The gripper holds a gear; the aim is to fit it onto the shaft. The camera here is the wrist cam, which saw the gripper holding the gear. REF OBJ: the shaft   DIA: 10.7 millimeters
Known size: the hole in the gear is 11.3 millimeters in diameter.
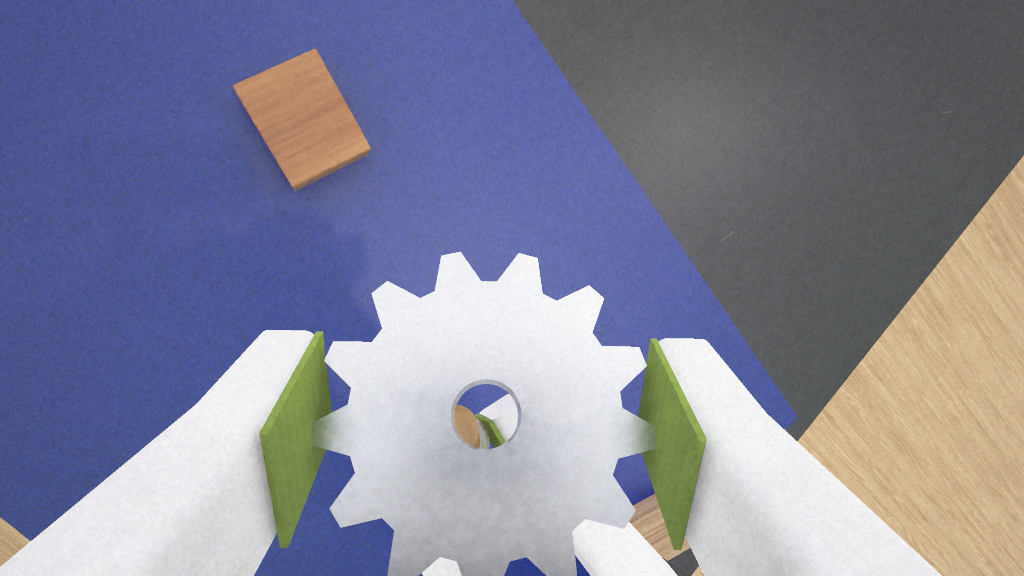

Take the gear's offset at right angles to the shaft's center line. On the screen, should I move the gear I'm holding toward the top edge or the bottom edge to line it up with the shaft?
top

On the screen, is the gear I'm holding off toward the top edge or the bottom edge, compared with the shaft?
bottom

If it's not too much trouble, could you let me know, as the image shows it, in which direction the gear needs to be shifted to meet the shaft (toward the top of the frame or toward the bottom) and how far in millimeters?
Toward the top of the frame, 0.8 mm

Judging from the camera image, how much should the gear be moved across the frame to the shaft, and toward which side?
6.9 mm toward the left

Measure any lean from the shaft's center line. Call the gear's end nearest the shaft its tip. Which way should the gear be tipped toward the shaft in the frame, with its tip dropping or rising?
dropping
